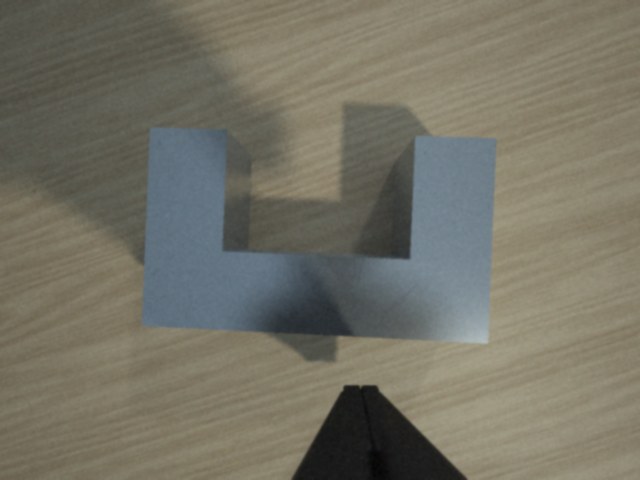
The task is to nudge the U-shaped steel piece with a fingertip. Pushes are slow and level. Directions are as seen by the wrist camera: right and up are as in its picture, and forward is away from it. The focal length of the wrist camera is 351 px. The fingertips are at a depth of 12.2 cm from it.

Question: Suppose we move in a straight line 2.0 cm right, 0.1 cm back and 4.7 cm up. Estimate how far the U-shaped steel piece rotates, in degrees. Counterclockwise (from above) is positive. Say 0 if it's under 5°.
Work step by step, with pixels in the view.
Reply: The push goes from (360, 404) to (419, 269).
In the view, it goes mostly up.
The center of mass is at (317, 251).
The push's line passes right of the center of mass.
Pushing up, right of the center of mass, turns it counterclockwise.
Answer: 22
